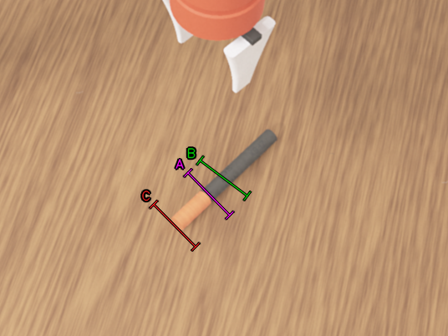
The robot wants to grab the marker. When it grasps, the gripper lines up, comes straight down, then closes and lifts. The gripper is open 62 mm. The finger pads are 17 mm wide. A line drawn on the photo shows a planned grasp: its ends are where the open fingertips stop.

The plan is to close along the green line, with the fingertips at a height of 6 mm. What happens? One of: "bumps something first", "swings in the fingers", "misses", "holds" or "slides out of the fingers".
holds
